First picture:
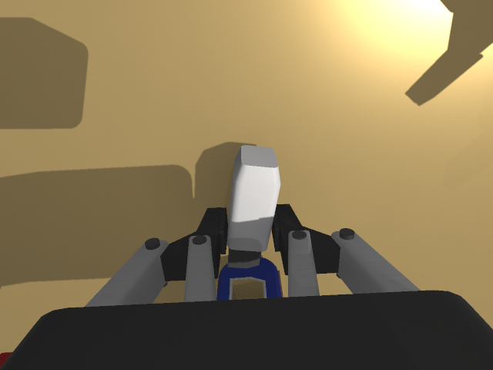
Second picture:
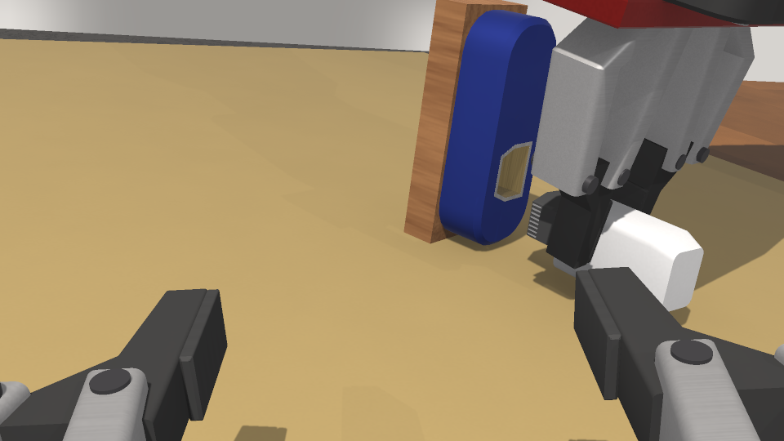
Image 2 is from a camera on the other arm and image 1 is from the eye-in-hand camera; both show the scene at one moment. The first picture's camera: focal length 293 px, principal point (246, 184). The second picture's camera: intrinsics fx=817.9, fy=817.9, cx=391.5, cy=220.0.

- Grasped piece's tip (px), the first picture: (243, 255)
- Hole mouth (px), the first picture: (247, 293)
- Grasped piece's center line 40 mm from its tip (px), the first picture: (255, 177)
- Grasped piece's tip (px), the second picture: (544, 215)
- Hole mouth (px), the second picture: (512, 172)
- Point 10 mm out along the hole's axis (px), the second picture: (540, 182)
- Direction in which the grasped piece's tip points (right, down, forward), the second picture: [-0.58, -0.34, 0.74]
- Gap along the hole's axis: 13.2 mm
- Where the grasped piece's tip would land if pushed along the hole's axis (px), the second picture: (508, 201)
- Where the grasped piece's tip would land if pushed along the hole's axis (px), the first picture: (246, 276)
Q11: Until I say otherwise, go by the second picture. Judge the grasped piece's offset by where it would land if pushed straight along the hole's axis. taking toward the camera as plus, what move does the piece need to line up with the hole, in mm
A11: +3.7 mm
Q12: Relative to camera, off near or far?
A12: Far
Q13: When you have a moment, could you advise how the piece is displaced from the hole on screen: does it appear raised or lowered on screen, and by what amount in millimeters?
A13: Lowered, 8.8 mm
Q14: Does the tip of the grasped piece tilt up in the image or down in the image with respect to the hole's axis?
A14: Up
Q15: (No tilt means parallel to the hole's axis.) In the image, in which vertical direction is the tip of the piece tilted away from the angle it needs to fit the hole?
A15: Up
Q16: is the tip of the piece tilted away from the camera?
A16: yes
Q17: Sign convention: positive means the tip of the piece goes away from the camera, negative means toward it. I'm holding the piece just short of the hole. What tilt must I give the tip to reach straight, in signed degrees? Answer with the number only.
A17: -11.8
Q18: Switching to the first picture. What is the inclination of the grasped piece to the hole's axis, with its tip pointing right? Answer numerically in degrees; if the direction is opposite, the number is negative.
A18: -12.2
